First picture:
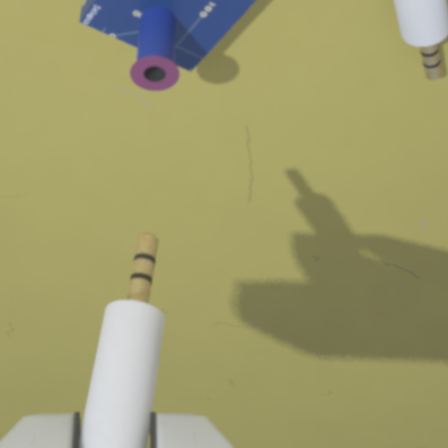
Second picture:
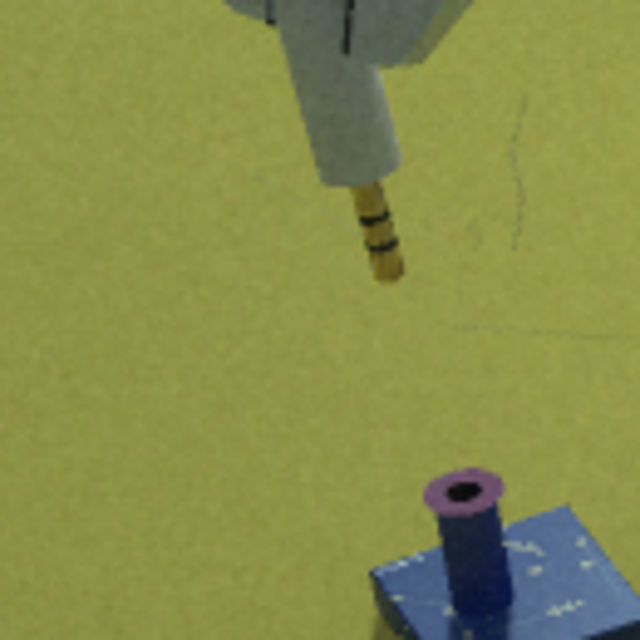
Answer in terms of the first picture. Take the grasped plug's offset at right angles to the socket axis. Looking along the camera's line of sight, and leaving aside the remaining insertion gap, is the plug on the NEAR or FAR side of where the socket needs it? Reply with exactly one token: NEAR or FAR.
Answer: FAR

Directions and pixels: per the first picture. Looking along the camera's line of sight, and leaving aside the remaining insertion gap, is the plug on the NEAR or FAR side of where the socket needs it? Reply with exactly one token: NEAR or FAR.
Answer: FAR

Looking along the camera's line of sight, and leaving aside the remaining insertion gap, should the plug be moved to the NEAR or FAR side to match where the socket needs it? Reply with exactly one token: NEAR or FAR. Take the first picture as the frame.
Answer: NEAR

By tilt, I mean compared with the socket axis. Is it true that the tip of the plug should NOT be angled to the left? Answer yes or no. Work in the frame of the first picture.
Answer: no

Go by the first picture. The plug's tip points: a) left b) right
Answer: b

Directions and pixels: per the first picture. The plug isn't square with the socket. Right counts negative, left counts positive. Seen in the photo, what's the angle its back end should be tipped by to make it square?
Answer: -6°
